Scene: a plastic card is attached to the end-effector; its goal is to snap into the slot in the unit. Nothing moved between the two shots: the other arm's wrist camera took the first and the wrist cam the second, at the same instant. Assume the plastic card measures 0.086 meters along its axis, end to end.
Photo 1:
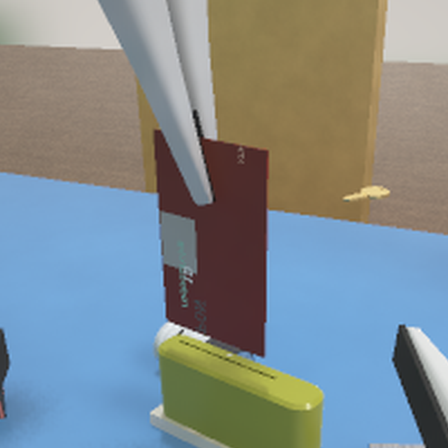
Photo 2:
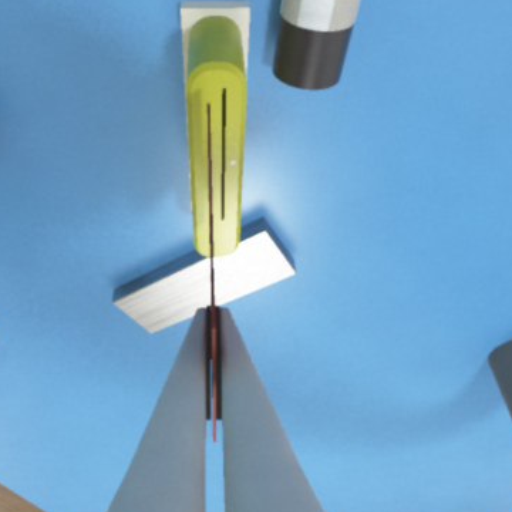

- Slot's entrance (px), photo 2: (223, 162)
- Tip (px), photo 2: (209, 177)
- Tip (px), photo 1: (213, 338)
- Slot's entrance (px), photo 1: (225, 358)
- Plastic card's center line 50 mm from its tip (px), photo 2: (211, 284)
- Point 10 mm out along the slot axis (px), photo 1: (224, 339)
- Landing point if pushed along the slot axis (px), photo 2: (209, 157)
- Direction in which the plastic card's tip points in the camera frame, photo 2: [-0.02, -0.80, 0.61]
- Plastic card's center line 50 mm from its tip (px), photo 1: (210, 230)
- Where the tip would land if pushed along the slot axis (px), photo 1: (214, 362)

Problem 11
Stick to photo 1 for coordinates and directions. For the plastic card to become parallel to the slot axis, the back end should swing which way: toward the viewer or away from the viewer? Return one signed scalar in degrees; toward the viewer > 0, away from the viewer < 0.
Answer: 0
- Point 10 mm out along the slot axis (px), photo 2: (224, 178)

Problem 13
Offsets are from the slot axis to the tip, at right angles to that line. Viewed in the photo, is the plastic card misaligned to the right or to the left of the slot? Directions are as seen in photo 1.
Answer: Left

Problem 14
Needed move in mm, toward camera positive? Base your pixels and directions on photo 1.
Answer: -2.6 mm

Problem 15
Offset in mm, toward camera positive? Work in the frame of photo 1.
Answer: 2.6 mm
